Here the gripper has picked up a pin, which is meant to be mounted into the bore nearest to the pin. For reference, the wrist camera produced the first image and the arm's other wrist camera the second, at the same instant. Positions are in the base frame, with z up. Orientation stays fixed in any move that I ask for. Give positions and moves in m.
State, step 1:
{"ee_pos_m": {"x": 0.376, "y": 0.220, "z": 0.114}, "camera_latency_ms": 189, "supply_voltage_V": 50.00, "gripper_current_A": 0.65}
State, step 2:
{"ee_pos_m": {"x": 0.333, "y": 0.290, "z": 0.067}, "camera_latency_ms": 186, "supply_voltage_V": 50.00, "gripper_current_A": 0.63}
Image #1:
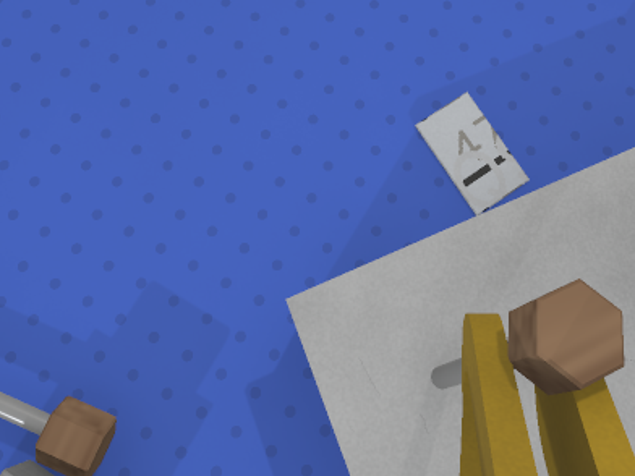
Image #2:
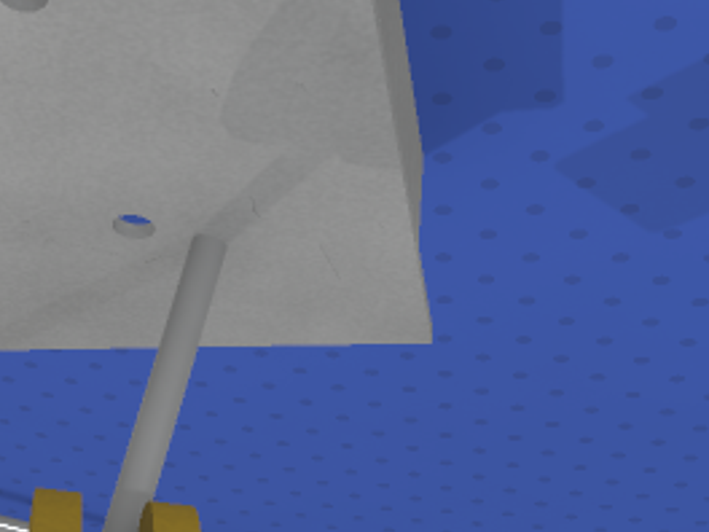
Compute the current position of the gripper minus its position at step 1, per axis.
{"x": -0.043, "y": 0.070, "z": -0.047}
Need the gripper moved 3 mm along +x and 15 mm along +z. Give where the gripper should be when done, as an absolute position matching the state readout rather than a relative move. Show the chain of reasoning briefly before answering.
Now at {"x": 0.333, "y": 0.290, "z": 0.067}
Move by {"x": 0.003, "y": 0.000, "z": 0.015}
x: 0.333 + 0.003 = 0.336
y: 0.290 + 0.000 = 0.290
z: 0.067 + 0.015 = 0.082
Final answer: {"x": 0.336, "y": 0.290, "z": 0.082}
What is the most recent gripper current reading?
0.63 A
